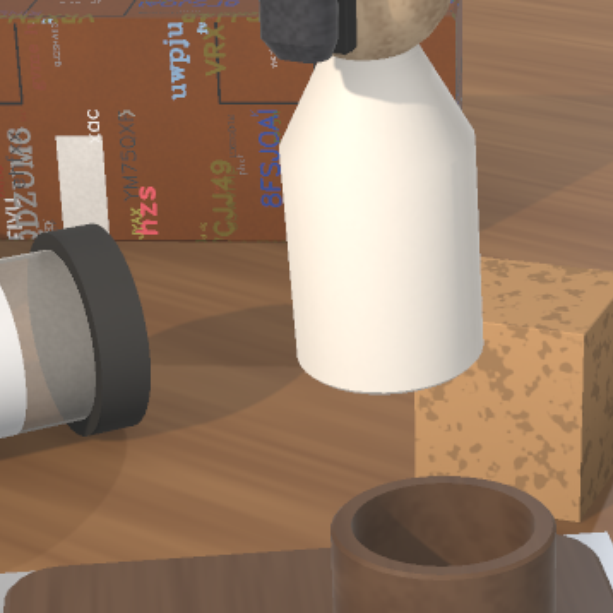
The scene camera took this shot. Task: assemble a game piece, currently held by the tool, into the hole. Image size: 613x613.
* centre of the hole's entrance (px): (443, 523)
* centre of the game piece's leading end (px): (390, 351)
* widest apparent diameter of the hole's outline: 184 px
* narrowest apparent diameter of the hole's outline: 83 px
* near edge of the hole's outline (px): (444, 566)
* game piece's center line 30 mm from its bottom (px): (372, 72)
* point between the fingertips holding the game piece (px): (370, 24)
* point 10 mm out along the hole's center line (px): (442, 438)
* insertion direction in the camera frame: [0.04, 0.89, 0.45]
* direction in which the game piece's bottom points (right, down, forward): [0.08, 0.85, 0.52]
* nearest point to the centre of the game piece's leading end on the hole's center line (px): (442, 344)
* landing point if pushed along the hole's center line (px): (393, 530)
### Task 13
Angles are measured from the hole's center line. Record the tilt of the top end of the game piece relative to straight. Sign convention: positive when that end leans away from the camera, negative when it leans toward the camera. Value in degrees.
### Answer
-5.1°
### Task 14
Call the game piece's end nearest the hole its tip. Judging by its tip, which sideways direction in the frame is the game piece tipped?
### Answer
Right
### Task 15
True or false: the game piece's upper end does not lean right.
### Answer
true
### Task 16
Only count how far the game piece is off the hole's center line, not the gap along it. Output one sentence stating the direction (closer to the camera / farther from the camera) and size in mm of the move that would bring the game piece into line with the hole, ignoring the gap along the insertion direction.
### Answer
Move it 2 mm farther from the camera.
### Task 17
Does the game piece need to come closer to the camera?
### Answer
No.
